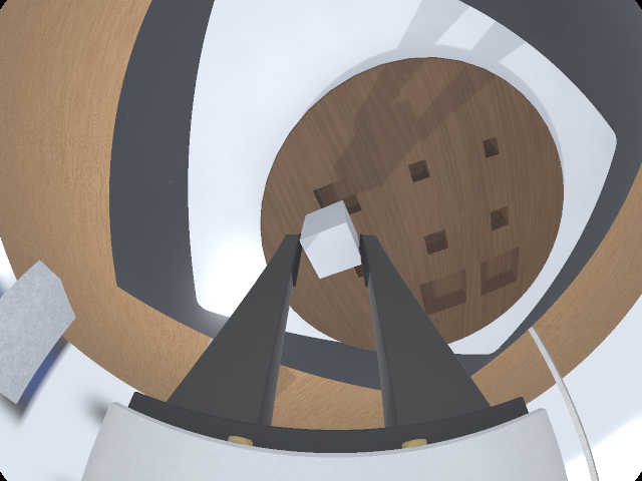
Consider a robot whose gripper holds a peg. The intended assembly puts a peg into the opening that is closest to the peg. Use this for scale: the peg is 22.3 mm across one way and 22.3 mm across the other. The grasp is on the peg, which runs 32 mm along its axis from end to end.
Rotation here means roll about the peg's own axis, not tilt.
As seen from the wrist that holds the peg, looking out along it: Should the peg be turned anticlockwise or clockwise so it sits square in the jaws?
clockwise
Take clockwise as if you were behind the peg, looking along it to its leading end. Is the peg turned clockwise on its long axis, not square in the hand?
no
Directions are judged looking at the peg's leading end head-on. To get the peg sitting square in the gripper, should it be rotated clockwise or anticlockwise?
anticlockwise
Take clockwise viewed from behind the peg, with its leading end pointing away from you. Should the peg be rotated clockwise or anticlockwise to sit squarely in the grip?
clockwise
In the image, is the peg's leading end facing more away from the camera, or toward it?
away
